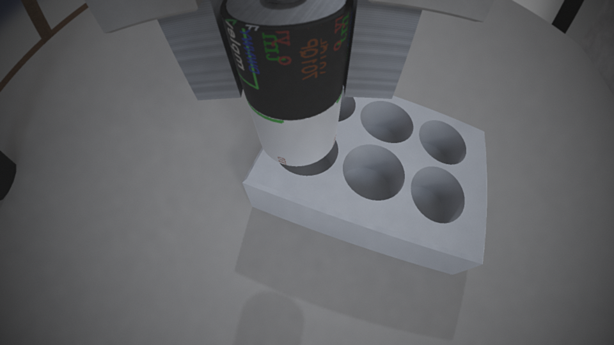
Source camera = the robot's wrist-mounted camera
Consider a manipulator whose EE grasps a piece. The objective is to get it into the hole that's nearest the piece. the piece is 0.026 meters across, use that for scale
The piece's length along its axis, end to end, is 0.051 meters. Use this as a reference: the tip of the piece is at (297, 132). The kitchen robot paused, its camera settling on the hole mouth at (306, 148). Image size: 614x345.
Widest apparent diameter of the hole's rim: 63 px
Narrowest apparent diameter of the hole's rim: 52 px
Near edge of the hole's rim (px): (306, 175)
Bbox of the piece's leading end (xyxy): [260, 103, 336, 166]
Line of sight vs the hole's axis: 35.1°
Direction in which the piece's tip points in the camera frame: [0.02, 0.41, 0.91]
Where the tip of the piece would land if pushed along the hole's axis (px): (298, 163)
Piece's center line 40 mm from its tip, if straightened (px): (297, 25)
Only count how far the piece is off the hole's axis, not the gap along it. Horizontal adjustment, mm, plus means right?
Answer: 3.5 mm
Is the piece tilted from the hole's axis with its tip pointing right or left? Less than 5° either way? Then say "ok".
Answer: ok
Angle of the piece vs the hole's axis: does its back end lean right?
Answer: No
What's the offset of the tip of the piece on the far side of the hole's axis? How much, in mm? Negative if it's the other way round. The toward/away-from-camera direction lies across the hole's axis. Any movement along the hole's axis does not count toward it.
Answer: -7.7
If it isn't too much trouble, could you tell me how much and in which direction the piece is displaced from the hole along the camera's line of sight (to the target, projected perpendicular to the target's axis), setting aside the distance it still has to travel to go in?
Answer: 7.7 mm toward the camera
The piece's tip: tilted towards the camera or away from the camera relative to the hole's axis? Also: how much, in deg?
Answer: Away, 5.2°
